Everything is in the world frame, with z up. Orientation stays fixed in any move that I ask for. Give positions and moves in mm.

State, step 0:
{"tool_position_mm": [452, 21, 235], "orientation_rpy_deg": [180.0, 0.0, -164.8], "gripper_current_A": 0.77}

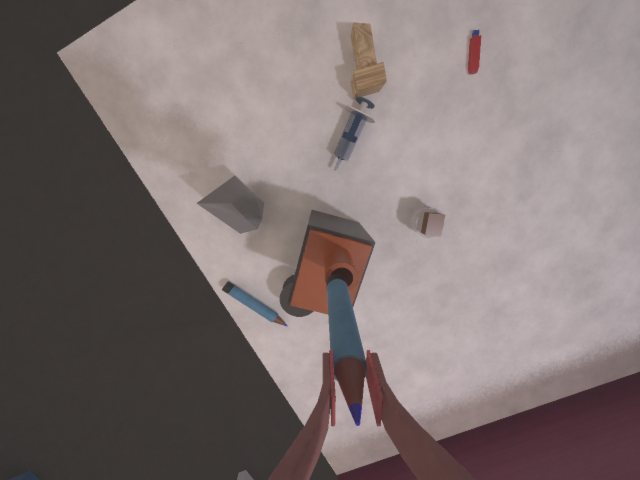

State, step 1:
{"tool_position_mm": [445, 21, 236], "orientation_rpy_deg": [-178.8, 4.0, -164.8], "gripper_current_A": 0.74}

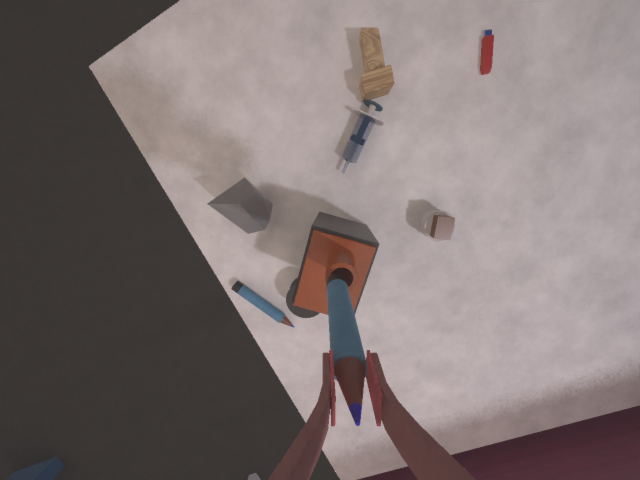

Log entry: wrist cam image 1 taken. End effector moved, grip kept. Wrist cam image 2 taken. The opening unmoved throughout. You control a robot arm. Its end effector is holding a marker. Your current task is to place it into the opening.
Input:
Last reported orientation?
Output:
[-178.8, 4.0, -164.8]

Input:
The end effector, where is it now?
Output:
[445, 21, 236]

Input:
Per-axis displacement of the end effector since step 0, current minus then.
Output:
[-7, 0, 1]
